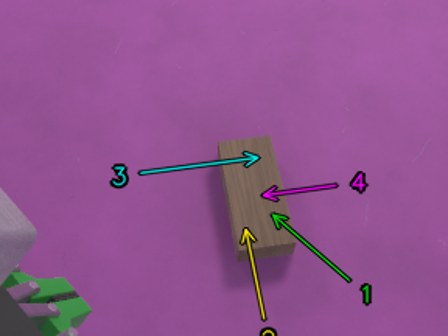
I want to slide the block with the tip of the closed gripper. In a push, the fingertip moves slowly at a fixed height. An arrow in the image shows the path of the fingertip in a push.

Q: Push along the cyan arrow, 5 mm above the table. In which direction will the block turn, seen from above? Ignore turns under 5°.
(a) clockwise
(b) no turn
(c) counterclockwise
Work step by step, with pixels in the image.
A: The push goes from (140, 173) to (257, 157).
In the image, it goes mostly right.
The center of mass is at (254, 196).
The push's line passes above the center of mass.
Pushing right, above the center of mass, turns it clockwise.
Answer: a
